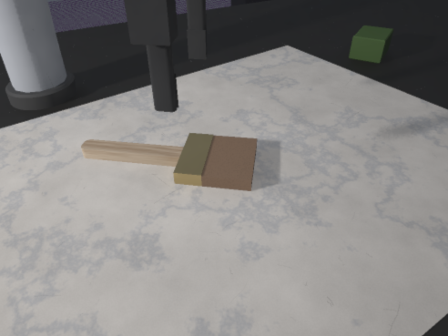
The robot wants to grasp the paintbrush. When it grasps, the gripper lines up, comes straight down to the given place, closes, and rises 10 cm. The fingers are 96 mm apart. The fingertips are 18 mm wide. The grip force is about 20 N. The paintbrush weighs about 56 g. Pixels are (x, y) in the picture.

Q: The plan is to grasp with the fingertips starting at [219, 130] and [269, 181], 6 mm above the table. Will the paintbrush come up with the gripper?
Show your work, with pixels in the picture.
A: Way in: clear.
The fingers overlap it by 6 mm from their tips.
They meet a corner or a slope.
That's too steep for friction to hold.
Answer: No
